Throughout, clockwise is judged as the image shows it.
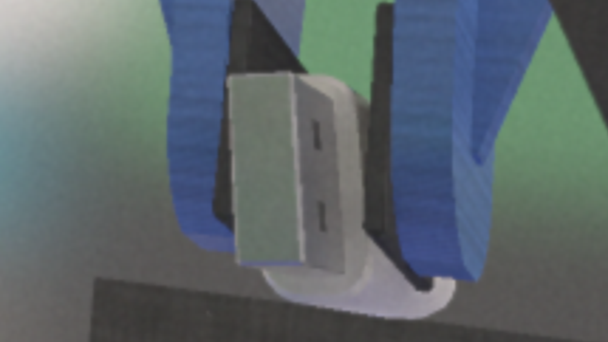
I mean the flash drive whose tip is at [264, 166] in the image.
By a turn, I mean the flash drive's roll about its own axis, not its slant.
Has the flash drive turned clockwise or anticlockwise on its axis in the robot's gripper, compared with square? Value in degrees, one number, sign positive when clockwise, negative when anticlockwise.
-6

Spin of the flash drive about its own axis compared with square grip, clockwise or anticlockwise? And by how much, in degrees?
Anticlockwise, 6 degrees
